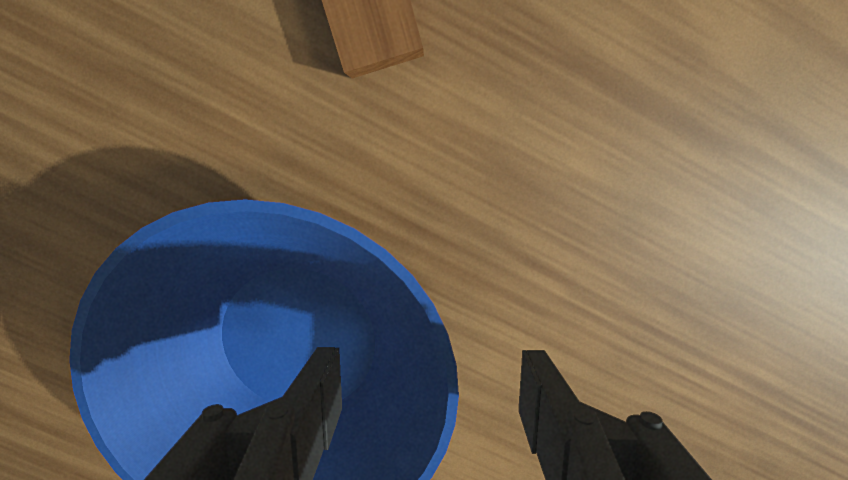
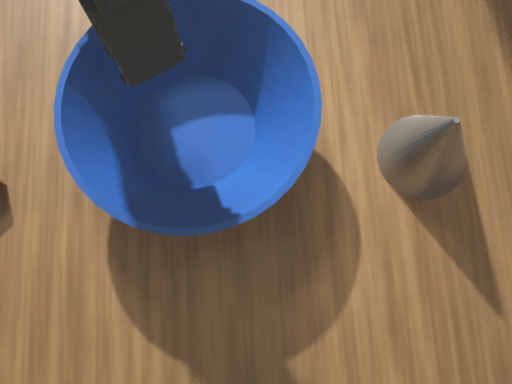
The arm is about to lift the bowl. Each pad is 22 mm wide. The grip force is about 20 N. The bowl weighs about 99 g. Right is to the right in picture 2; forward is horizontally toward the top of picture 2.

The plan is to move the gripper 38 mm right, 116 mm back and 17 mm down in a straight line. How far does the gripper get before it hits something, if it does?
About 21 mm
